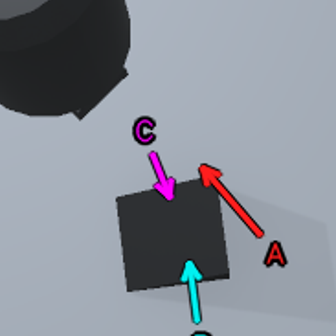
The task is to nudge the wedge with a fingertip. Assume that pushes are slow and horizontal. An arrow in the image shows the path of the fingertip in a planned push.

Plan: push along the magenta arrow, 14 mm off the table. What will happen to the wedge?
It slides along with almost no turn.
